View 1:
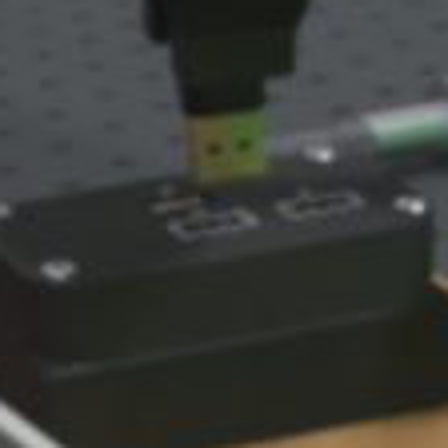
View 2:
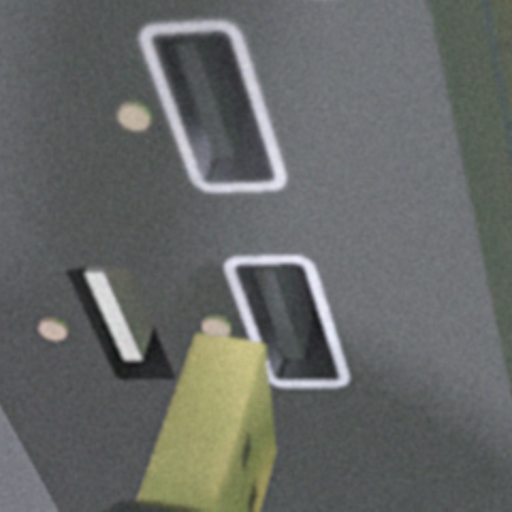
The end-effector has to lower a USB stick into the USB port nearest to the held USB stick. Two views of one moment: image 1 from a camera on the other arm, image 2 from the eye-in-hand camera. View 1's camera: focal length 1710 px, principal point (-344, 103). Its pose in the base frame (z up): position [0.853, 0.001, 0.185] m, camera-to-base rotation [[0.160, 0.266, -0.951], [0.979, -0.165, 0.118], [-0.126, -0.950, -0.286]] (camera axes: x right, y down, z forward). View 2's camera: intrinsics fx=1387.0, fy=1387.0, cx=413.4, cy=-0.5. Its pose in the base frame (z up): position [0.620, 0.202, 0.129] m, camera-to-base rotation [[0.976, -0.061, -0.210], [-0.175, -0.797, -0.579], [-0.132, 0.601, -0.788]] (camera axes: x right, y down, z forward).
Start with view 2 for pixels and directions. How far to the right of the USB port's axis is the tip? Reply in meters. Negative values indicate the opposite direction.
-0.0021
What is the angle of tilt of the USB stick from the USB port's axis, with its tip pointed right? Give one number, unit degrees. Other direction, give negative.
1
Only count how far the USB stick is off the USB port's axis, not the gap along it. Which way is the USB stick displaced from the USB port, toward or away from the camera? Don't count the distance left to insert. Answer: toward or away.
toward
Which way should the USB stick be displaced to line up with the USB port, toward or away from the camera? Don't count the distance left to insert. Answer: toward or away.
away
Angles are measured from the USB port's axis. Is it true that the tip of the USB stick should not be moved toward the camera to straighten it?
Yes
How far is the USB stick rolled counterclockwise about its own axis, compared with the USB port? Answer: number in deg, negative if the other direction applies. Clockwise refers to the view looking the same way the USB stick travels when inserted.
-11
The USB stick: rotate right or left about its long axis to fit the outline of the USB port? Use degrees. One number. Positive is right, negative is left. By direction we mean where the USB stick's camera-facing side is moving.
-11
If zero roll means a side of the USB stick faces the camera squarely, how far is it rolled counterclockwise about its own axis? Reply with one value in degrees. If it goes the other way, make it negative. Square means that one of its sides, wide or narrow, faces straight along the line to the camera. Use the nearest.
14
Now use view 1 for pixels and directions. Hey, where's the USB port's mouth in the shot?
(212, 224)
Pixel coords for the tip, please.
(227, 174)
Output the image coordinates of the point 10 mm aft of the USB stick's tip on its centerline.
(223, 119)
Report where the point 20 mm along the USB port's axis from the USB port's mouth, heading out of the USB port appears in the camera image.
(209, 116)
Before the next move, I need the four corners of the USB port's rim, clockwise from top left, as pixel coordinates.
(172, 225), (239, 213), (253, 222), (185, 235)
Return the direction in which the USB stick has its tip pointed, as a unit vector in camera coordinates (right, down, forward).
[0.16, 0.95, 0.25]
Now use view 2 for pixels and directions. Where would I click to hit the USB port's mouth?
(288, 323)
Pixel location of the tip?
(238, 392)
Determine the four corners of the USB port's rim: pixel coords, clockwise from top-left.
(232, 263), (303, 261), (342, 380), (275, 380)
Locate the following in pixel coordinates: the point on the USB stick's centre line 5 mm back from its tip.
(217, 460)
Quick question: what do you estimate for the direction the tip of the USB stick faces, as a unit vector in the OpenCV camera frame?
[0.16, -0.62, 0.76]
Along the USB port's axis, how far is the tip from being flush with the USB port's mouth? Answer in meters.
0.0086 m
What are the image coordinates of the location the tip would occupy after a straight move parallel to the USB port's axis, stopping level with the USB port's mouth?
(266, 291)
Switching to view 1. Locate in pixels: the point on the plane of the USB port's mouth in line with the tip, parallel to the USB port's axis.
(229, 219)
